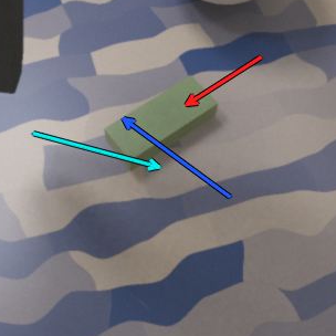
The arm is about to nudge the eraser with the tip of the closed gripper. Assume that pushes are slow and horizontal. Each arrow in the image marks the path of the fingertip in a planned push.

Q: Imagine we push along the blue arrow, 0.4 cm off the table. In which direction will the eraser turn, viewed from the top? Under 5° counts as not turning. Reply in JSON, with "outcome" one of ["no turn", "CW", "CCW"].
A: {"outcome": "CW"}
